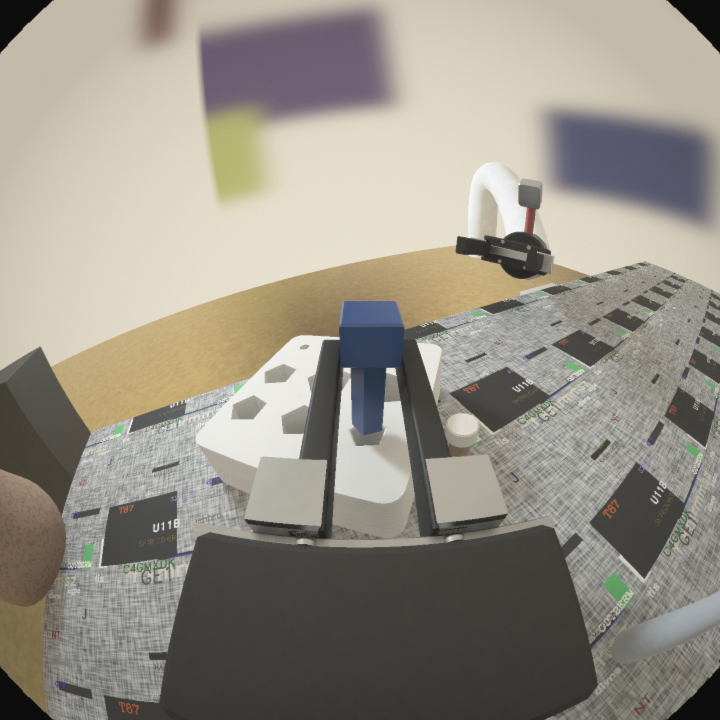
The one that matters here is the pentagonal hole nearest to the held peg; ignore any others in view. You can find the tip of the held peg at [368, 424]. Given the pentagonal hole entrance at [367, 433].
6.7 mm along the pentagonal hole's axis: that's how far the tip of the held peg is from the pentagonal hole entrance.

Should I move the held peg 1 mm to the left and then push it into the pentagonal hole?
No. Swing the held peg's rear end 6.6° to the left, pivoting on its lower end. Twist it 19.9° clockwise, as seen from its rear end. Then make that move, and push it straight in.
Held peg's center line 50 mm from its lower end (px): [370, 350]
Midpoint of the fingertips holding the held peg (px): [369, 354]
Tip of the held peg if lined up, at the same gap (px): [366, 425]
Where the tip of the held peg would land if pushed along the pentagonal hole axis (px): [369, 432]
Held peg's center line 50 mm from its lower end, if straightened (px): [357, 349]
